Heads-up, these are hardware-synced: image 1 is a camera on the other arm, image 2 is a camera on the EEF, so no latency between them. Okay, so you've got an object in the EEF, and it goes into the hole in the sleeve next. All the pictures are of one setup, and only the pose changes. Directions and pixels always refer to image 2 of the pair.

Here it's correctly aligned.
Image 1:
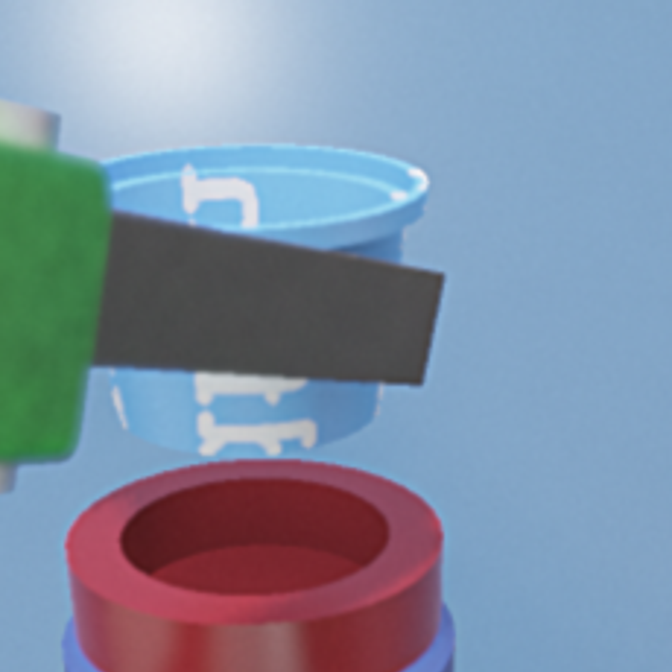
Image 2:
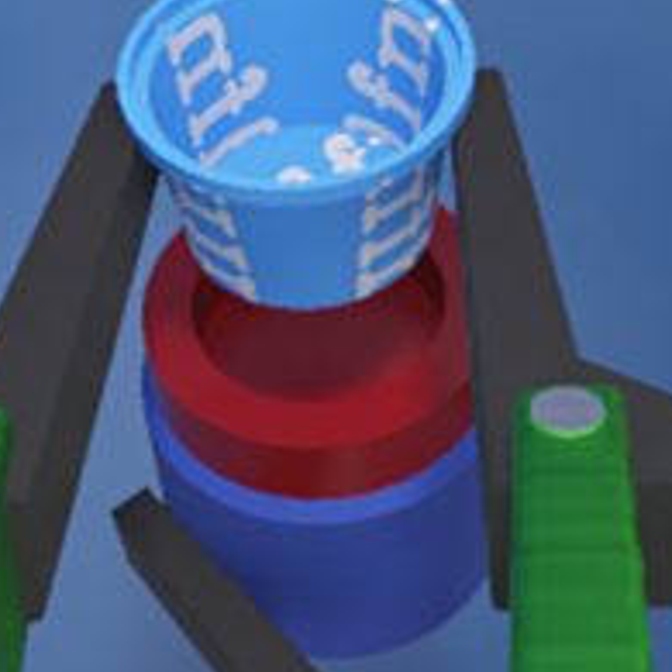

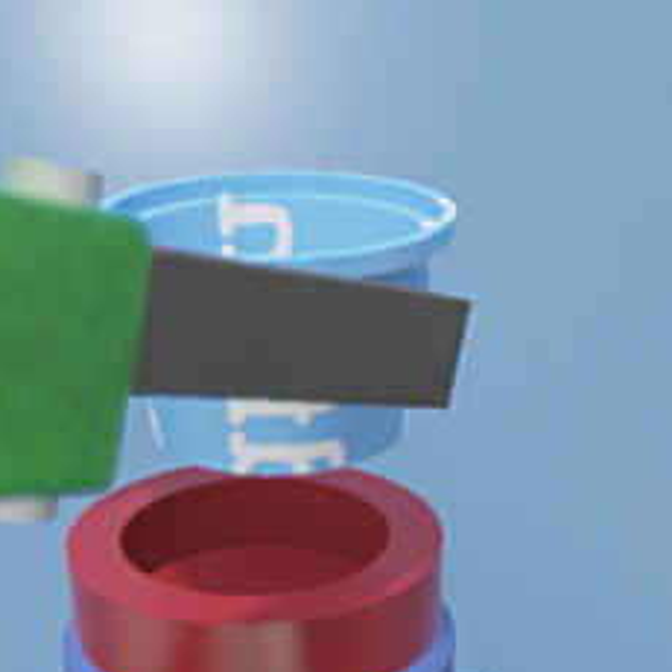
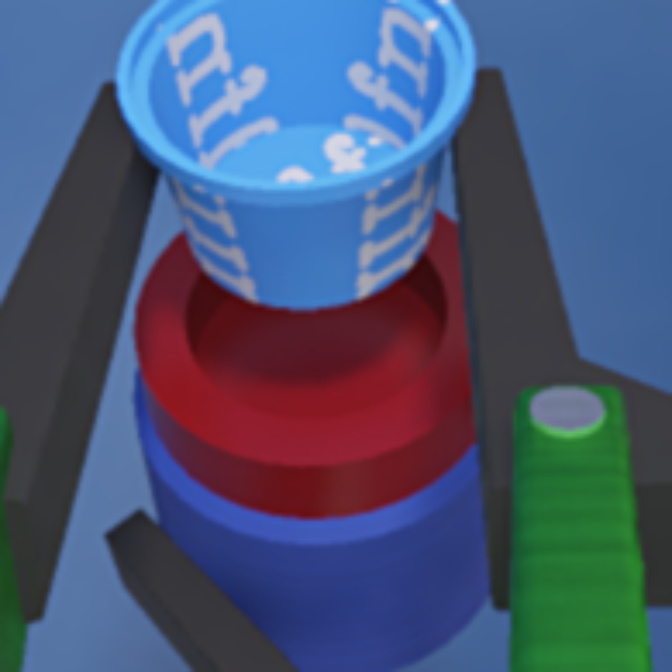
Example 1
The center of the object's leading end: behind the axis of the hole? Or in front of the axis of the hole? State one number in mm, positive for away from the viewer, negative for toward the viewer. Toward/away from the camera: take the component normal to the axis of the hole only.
4.2
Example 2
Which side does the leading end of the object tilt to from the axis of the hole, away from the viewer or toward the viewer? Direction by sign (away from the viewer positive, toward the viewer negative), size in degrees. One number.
0
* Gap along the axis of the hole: 10.2 mm

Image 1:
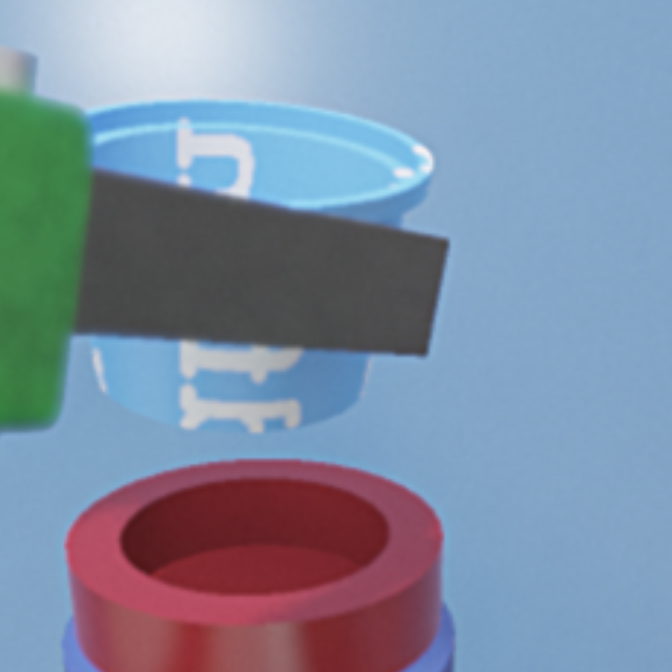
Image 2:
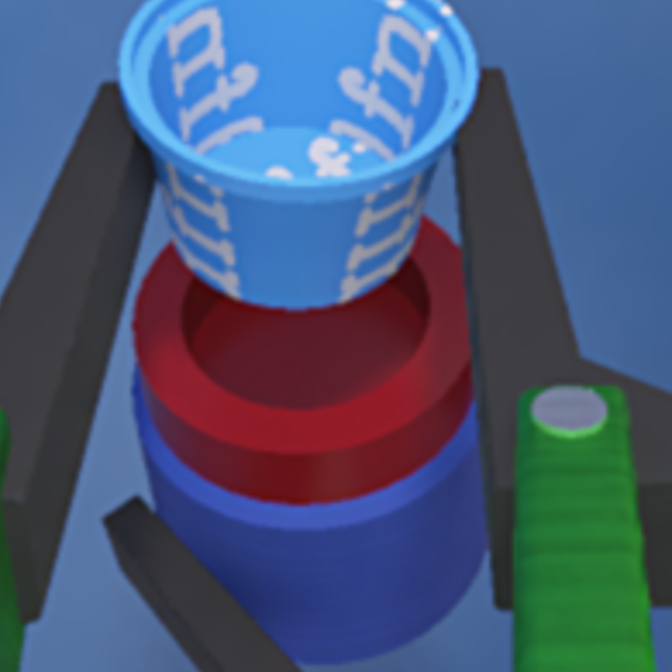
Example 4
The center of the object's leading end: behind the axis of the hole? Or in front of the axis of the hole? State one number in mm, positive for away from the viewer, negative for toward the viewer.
-2.1
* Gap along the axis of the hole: 16.9 mm

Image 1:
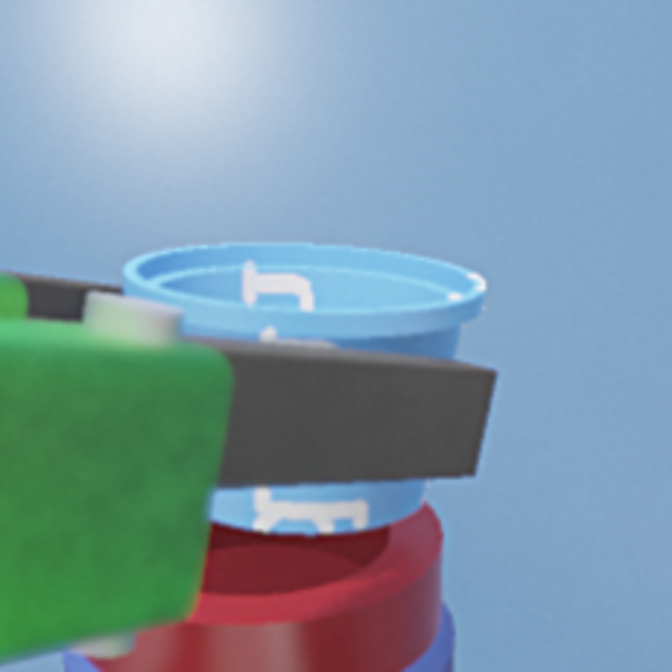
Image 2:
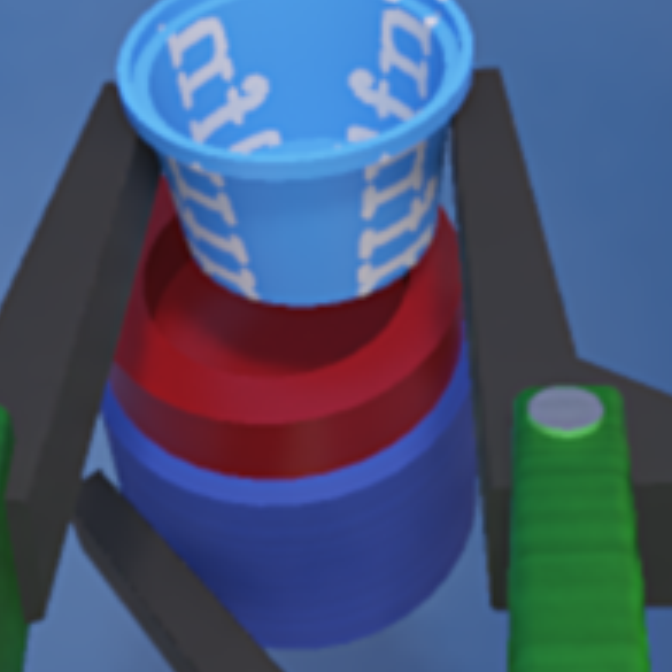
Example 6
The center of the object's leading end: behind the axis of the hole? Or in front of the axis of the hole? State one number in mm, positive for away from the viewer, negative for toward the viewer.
1.8
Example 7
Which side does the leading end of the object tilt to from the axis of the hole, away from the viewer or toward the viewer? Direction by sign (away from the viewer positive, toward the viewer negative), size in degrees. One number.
-6
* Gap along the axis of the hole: 5.1 mm

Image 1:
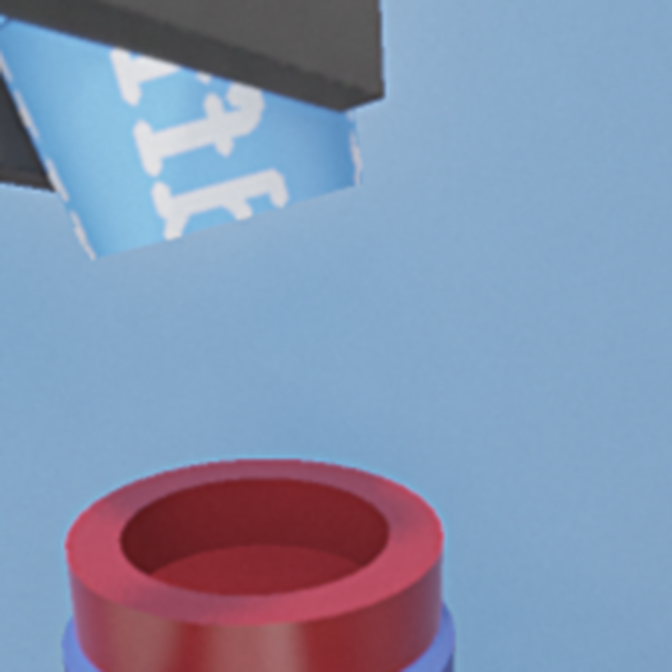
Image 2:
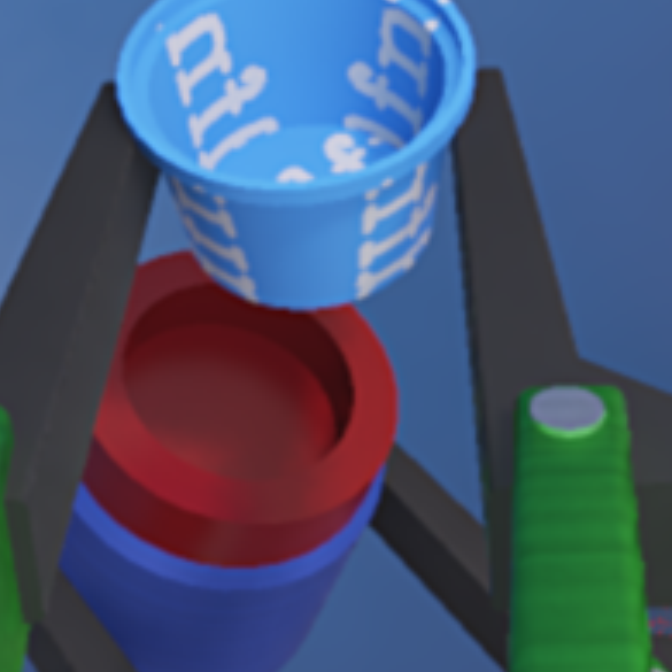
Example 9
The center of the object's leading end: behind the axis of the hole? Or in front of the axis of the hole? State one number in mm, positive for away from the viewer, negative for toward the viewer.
-1.9
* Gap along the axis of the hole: 30.7 mm

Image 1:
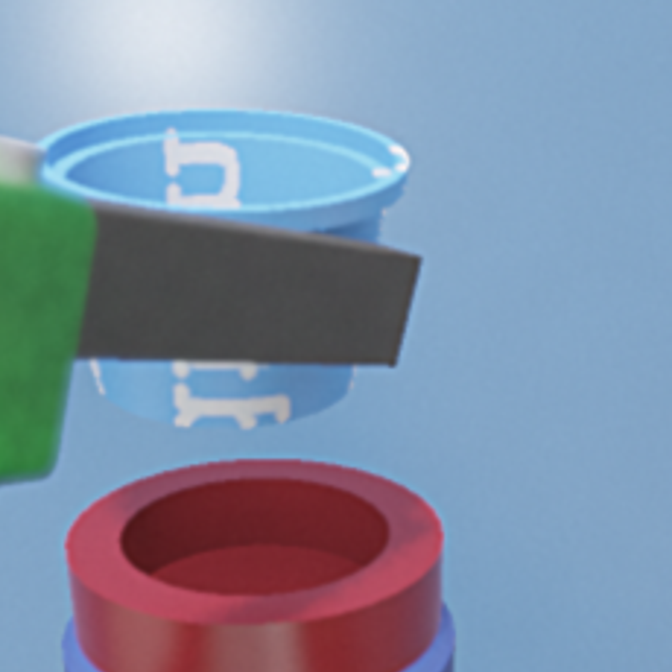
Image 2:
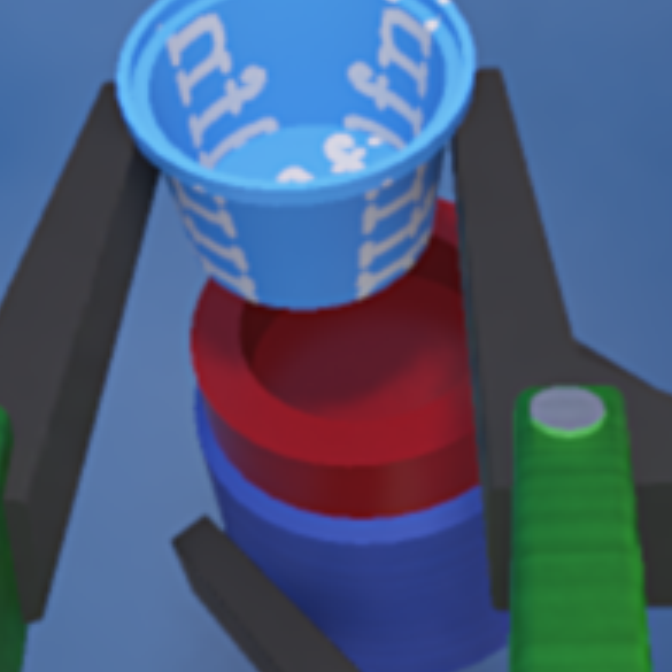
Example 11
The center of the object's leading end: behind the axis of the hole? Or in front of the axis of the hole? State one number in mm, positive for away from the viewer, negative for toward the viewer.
1.5
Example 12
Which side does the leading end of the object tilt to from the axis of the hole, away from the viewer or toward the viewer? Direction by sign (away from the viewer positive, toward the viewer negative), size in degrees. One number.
2
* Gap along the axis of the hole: 15.4 mm
